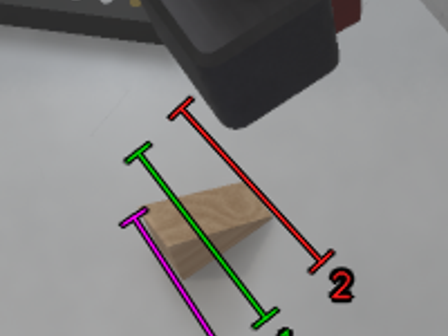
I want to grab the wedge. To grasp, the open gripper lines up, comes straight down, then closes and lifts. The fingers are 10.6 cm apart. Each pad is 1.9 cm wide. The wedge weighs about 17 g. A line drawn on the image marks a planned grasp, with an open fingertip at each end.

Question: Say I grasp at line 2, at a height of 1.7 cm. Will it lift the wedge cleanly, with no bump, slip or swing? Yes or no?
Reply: No
